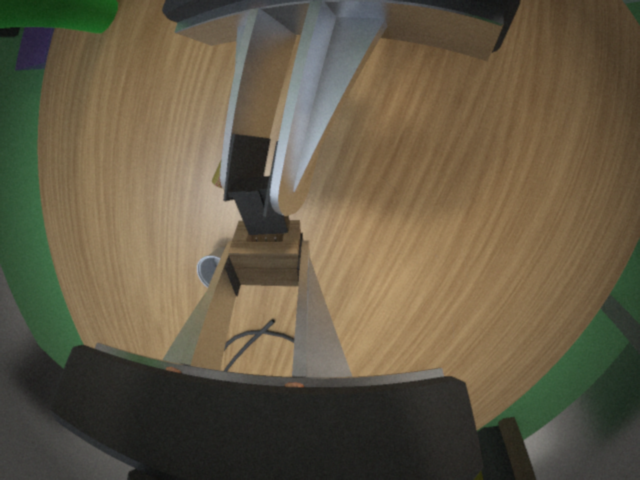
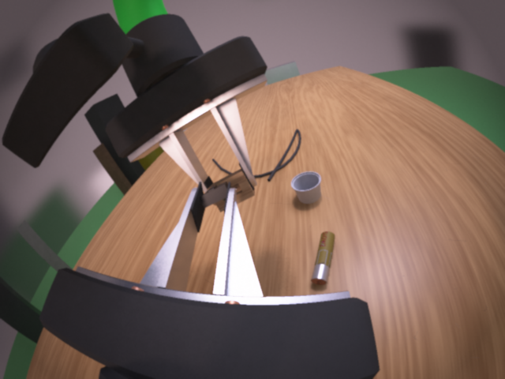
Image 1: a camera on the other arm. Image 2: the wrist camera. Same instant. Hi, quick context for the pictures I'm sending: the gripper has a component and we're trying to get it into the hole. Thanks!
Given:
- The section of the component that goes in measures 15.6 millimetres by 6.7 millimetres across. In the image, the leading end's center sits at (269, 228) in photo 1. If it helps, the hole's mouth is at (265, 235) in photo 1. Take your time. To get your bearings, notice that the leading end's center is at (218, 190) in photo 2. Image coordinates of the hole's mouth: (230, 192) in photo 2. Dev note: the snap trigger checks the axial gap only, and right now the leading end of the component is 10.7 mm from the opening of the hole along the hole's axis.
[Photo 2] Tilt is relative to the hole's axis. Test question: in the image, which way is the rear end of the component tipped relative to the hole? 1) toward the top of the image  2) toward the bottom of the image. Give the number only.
1
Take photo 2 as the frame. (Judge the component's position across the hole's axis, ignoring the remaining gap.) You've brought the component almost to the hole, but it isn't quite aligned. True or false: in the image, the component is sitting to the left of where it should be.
True
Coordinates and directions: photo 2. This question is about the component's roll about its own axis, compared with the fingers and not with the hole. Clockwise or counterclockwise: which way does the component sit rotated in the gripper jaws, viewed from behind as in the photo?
Counterclockwise
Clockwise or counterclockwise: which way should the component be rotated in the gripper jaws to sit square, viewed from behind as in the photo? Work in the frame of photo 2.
Clockwise
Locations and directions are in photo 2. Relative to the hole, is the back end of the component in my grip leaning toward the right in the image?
Yes
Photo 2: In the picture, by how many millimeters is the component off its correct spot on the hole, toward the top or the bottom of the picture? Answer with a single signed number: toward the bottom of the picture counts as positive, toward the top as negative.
-3.9 mm
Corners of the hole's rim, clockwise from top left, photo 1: (248, 230), (284, 229), (282, 241), (245, 241)
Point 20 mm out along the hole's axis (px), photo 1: (257, 198)
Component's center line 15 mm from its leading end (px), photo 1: (259, 197)
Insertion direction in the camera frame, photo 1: [0.00, 0.69, 0.72]
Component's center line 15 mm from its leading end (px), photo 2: (215, 194)
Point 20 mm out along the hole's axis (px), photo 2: (226, 200)
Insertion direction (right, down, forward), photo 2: [0.01, -0.23, 0.97]
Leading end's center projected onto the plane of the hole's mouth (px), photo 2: (221, 187)
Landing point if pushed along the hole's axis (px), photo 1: (273, 247)
